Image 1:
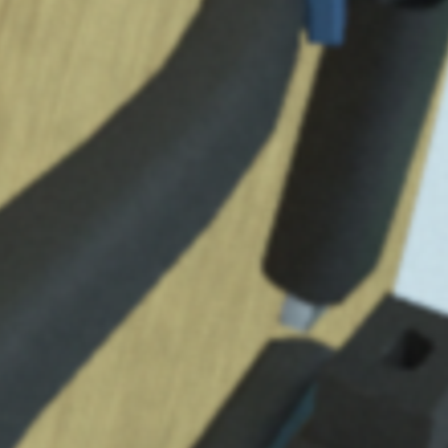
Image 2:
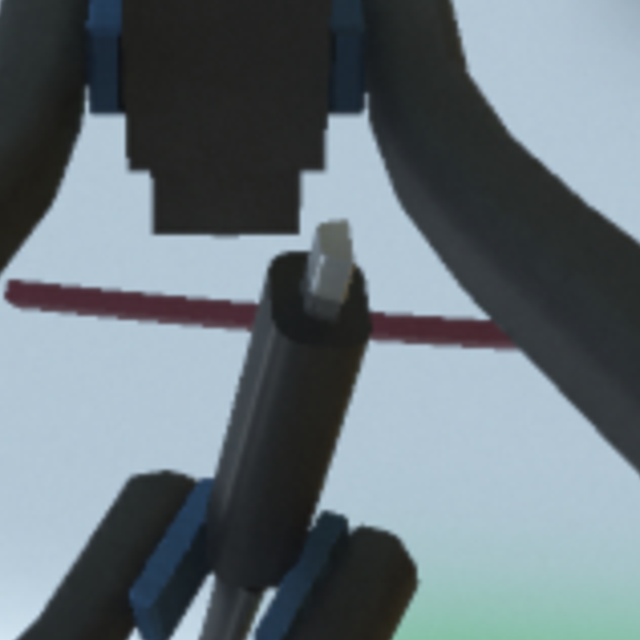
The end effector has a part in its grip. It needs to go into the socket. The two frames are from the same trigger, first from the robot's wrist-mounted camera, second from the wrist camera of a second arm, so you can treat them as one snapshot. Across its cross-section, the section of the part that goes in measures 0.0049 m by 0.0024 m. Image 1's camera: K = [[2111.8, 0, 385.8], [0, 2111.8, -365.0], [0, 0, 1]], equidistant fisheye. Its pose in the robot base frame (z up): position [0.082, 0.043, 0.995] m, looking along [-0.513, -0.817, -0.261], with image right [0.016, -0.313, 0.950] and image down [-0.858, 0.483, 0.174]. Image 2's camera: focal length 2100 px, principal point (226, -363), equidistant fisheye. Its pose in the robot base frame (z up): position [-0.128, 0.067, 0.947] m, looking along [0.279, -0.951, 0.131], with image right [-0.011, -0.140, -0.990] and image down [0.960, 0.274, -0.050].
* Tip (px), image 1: (304, 315)
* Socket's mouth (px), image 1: (409, 349)
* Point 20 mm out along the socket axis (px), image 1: (434, 147)
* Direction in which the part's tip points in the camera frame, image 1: [-0.23, 0.88, 0.42]
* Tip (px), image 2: (335, 240)
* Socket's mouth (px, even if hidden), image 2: (226, 179)
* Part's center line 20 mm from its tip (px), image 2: (284, 424)
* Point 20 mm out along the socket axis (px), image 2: (226, 368)
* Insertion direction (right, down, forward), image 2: [0.00, -0.89, -0.46]
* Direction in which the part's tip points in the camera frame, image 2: [0.17, -0.88, -0.44]
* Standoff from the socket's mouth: 0.27 cm
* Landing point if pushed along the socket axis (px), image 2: (336, 212)
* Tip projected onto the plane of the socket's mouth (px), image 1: (302, 340)
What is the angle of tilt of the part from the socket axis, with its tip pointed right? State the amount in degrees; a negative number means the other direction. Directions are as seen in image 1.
-8.6
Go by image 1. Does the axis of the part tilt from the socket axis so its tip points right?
No
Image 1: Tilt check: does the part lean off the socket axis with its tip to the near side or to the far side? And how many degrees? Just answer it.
4.3 degrees to the far side
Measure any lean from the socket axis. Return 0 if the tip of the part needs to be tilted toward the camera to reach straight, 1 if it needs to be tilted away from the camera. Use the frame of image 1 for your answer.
0
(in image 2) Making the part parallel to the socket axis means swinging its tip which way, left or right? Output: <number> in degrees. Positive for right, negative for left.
-9.5
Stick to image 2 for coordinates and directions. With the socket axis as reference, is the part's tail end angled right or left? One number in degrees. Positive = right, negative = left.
-9.5
